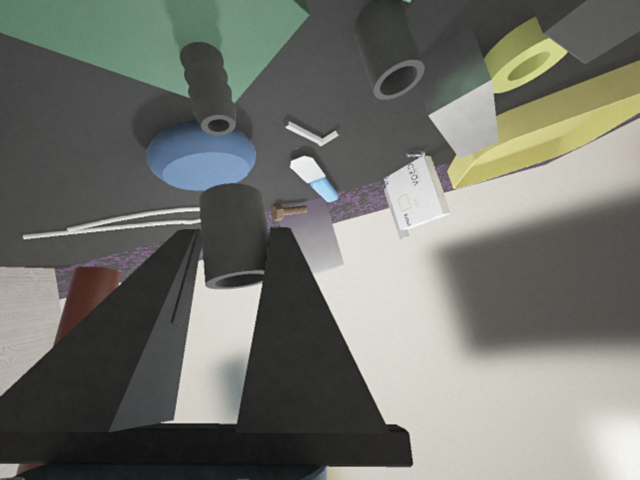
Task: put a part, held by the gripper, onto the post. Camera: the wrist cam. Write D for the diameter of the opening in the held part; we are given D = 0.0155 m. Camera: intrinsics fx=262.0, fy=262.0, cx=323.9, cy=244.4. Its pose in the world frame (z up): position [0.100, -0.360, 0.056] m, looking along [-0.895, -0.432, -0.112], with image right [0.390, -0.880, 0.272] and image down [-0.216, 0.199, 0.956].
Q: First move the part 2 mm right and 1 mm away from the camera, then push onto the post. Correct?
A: No. Tilt the part's tail end 6° right and 10° away from the camera, pivoting on its leading end. Then make that move, and slide it straight on.

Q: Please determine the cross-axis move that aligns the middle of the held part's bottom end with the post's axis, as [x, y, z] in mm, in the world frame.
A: [-0.5, -1.7, 0.0]

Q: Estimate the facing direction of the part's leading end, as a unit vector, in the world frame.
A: [-0.16, -0.13, -0.98]
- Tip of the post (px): [218, 125]
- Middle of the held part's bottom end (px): [232, 199]
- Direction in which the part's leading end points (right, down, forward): [-0.21, -0.93, 0.31]
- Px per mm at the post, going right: 2.9
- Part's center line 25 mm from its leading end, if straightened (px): [249, 270]
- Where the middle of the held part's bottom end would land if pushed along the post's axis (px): [213, 124]
